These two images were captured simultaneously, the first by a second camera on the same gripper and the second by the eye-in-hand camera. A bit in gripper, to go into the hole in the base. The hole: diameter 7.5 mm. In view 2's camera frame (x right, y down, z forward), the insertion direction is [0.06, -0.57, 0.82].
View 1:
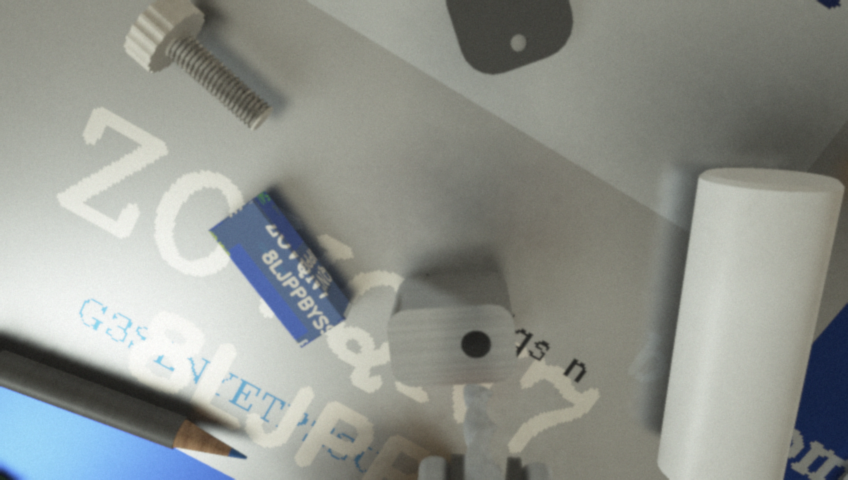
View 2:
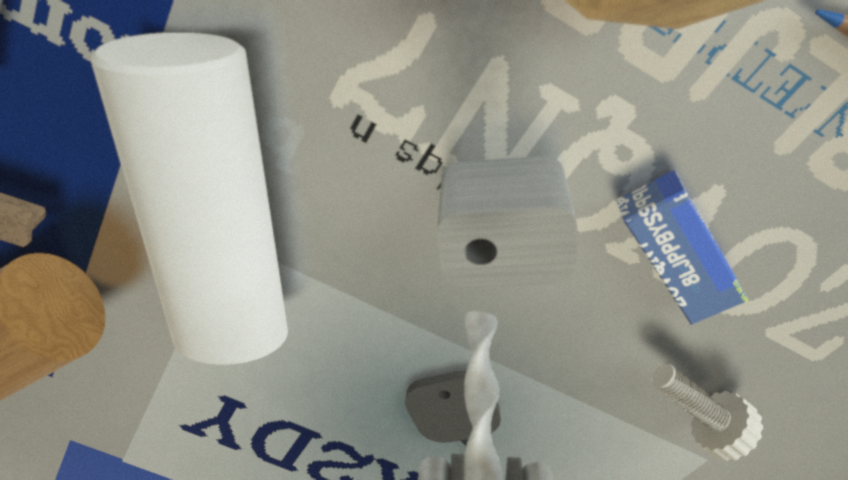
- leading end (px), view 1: (478, 391)
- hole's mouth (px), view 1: (476, 344)
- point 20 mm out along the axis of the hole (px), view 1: (477, 385)
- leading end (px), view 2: (481, 316)
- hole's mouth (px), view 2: (480, 252)
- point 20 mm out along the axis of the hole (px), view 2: (481, 309)
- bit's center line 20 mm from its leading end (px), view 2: (481, 402)
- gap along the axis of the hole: 22.3 mm
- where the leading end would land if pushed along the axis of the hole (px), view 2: (480, 251)
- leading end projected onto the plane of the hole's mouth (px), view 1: (476, 345)
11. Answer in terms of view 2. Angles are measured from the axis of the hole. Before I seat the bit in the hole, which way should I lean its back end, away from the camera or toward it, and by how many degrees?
Toward the camera, by 7 degrees.
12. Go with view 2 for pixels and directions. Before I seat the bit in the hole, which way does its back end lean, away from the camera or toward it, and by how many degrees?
Away from the camera, by 7 degrees.
